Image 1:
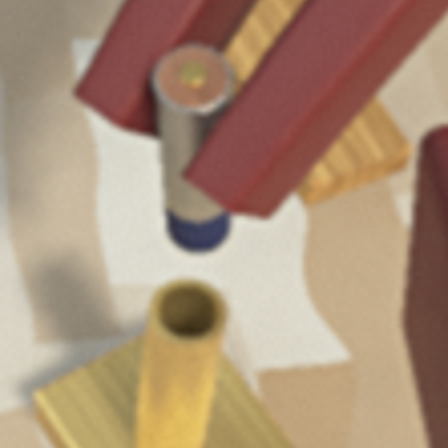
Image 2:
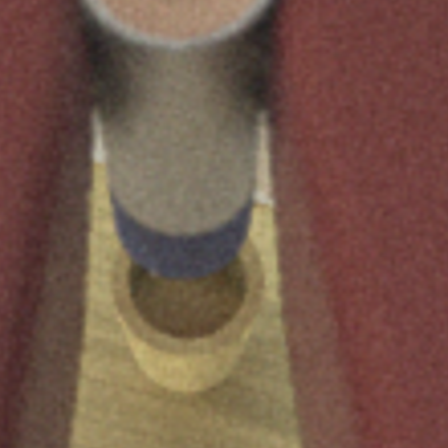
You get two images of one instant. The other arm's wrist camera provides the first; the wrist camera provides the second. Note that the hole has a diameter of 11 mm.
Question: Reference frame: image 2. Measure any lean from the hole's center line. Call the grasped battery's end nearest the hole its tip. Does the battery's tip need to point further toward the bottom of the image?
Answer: No

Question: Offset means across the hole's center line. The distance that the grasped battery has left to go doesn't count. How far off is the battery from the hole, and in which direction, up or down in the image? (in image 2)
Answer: 1 mm up
